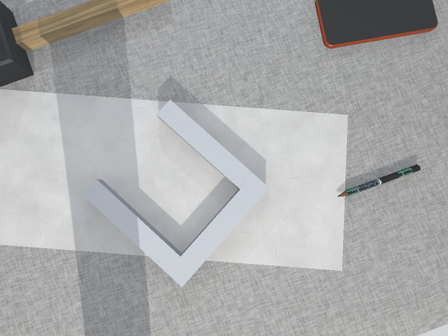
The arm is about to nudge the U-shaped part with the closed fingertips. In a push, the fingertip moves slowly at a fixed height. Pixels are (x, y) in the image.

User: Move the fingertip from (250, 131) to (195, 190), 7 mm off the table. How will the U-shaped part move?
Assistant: It slides along with almost no turn.
